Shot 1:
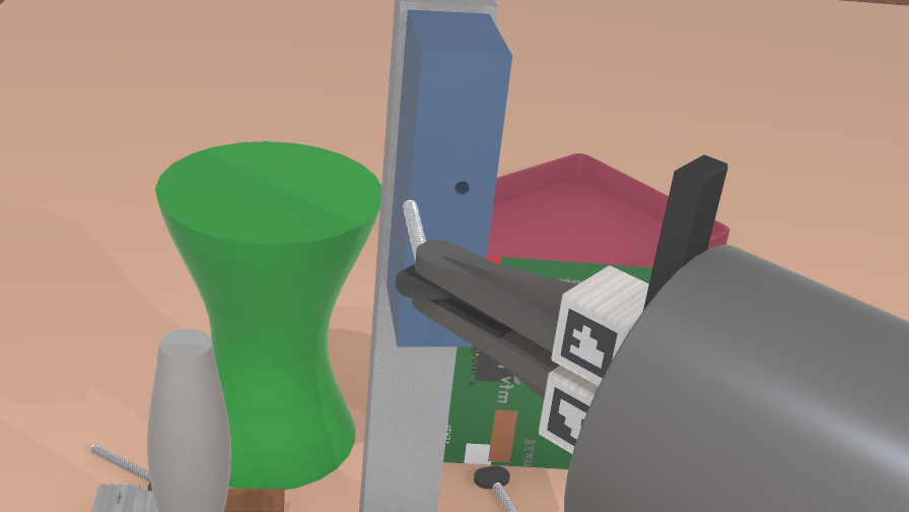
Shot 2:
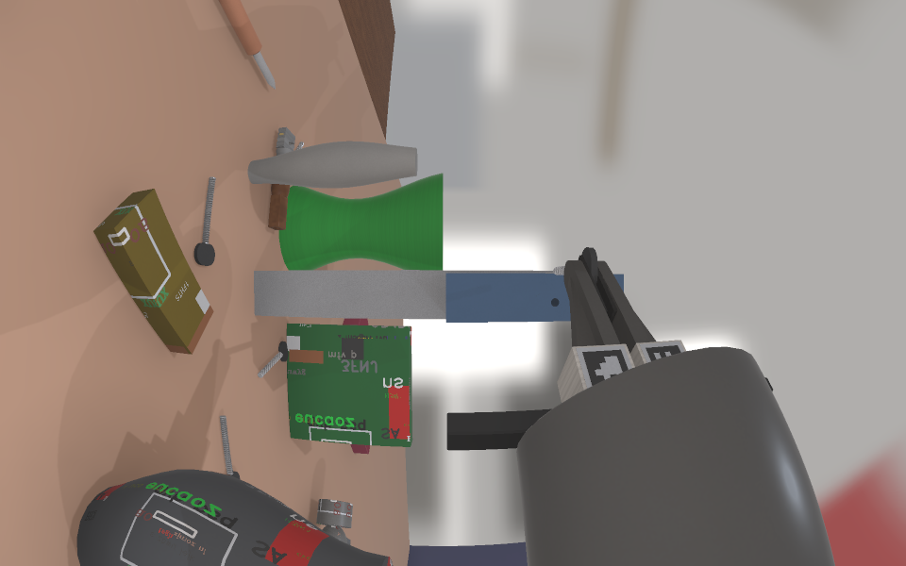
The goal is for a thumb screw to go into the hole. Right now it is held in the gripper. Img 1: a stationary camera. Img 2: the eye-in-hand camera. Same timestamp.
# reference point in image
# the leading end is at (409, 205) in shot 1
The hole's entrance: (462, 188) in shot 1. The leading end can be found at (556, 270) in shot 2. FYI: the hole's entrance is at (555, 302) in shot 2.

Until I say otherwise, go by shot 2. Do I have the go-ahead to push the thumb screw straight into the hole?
No. Shift the thumb screw 15 mm down in the image and 3 mm farther from the camera. Then slide it straight in.
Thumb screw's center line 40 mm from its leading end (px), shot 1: (428, 284)
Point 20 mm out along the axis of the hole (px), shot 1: (473, 222)
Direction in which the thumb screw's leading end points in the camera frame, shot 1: [-0.15, -0.51, 0.85]
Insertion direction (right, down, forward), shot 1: [-0.15, -0.51, 0.85]
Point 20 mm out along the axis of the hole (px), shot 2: (568, 305)
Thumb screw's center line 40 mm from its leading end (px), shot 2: (589, 268)
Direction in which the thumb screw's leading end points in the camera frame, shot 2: [-0.02, -0.01, 1.00]
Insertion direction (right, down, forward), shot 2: [-0.02, -0.01, 1.00]
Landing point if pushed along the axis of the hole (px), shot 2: (552, 271)
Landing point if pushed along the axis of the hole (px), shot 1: (406, 192)
